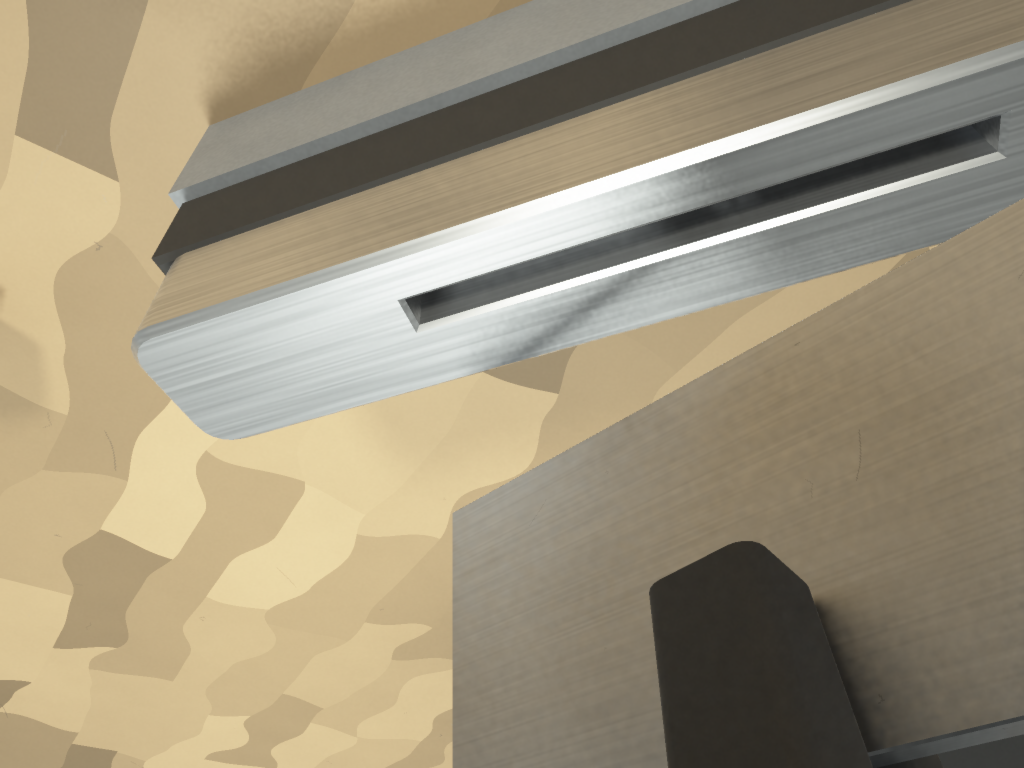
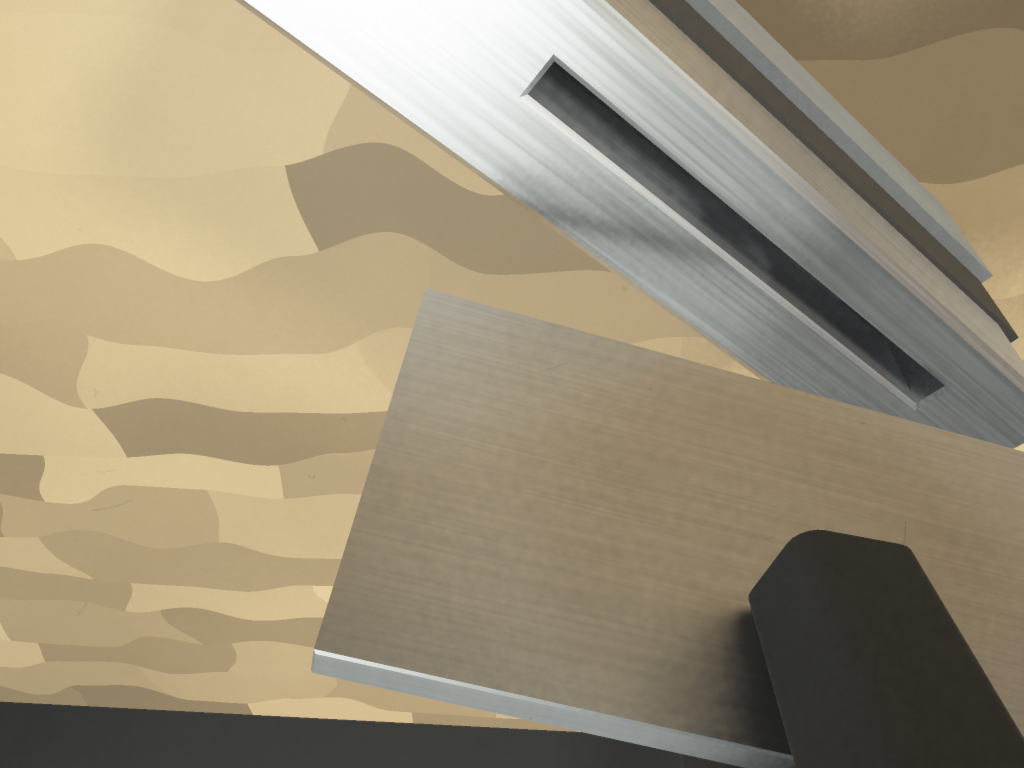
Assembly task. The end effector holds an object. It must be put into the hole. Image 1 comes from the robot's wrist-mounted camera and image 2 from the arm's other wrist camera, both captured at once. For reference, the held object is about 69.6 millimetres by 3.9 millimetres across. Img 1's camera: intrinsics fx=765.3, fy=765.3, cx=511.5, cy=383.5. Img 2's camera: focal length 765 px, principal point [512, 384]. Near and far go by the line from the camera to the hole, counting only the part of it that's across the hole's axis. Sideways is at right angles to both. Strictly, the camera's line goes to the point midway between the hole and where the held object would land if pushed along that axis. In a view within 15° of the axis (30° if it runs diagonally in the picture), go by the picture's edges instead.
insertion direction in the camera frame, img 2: [0.05, -0.68, 0.74]
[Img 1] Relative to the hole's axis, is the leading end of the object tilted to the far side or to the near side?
near side
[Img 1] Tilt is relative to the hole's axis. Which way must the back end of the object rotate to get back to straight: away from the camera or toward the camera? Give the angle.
Toward the camera, 6°
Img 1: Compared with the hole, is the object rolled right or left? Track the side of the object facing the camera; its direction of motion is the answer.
left
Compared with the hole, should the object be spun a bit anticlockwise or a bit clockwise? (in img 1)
clockwise
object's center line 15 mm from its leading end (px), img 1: [735, 514]
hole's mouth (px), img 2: [764, 261]
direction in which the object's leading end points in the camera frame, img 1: [-0.05, -0.76, 0.65]
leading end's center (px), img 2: [750, 390]
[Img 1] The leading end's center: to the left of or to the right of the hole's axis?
left
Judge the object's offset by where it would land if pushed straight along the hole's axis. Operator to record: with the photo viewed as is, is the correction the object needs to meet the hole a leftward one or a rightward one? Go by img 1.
Rightward
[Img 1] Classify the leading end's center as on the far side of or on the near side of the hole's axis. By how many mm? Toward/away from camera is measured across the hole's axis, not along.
far side, 4 mm
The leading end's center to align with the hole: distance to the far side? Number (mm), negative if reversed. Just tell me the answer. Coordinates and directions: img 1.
-4
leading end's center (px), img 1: [701, 388]
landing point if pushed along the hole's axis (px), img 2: [720, 274]
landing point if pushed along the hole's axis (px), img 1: [667, 270]
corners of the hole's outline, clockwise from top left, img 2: [554, 63], [946, 388], [917, 406], [527, 96]
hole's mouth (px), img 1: [682, 233]
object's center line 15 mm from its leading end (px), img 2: [764, 512]
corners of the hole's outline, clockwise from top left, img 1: [404, 302], [1004, 117], [1000, 154], [419, 328]
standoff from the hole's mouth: 21 mm
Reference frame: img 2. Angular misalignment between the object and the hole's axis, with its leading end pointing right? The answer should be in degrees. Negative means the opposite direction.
6
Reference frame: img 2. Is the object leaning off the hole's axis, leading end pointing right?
yes
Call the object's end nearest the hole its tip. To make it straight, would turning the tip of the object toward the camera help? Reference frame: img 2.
No
